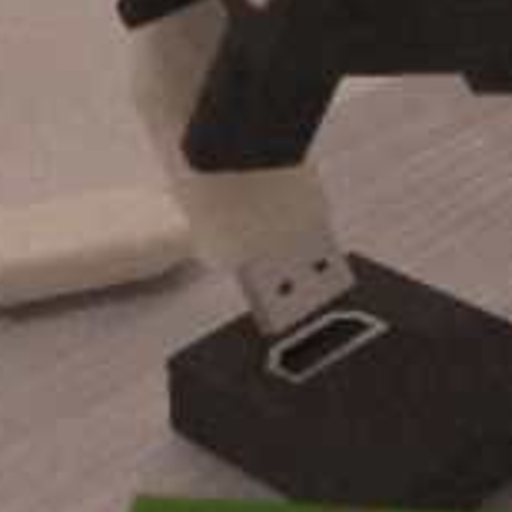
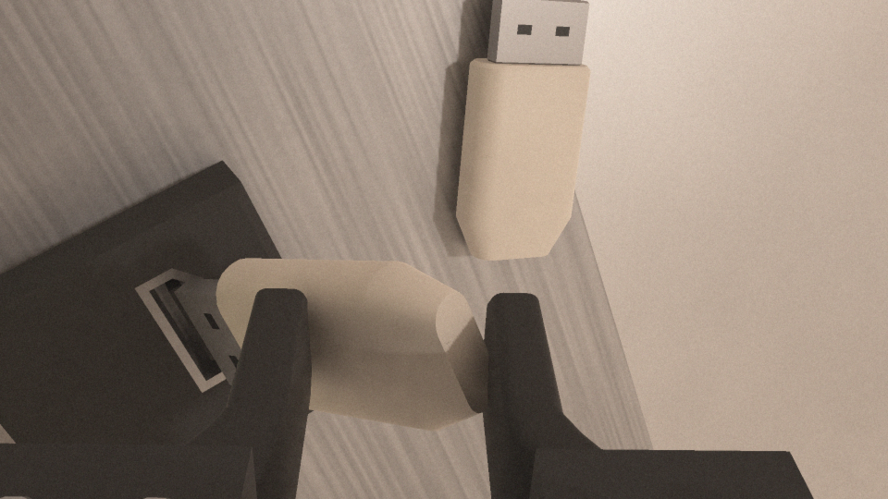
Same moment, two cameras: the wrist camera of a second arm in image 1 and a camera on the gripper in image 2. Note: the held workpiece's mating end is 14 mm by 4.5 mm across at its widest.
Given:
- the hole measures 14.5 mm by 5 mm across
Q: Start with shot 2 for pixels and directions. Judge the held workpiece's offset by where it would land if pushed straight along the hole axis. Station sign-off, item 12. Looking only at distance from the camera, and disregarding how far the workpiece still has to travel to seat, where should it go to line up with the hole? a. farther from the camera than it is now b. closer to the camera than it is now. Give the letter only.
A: a

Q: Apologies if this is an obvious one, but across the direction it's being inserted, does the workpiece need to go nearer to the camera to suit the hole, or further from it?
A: further

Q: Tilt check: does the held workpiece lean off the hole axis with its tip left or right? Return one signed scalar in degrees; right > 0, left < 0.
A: -30

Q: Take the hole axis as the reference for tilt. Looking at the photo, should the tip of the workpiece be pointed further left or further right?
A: It should be pointed further right.

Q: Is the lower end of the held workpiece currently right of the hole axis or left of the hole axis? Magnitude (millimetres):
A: Right, 2 mm

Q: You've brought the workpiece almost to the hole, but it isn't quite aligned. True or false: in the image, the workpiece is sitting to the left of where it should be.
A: False

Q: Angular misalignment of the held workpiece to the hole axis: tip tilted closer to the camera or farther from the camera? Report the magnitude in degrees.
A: Farther, 5°

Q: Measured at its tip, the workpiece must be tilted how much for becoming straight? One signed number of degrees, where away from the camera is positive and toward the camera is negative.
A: -5°

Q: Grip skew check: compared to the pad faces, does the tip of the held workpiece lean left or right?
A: Left
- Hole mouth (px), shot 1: [321, 343]
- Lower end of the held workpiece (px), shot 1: [306, 311]
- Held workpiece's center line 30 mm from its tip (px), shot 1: [201, 78]
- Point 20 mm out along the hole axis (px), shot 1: [321, 195]
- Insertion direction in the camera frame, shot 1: [-0.01, 0.82, 0.57]
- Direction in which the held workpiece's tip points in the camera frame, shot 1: [0.40, 0.89, 0.24]
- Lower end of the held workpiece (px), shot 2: [214, 327]
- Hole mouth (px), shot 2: [196, 327]
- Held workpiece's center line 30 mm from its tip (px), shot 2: [403, 347]
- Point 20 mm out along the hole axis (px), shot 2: [232, 404]
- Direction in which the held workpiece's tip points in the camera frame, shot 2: [-0.78, -0.01, 0.62]
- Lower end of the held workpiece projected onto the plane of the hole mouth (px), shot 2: [208, 315]
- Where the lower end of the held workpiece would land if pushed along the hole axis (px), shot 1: [306, 339]
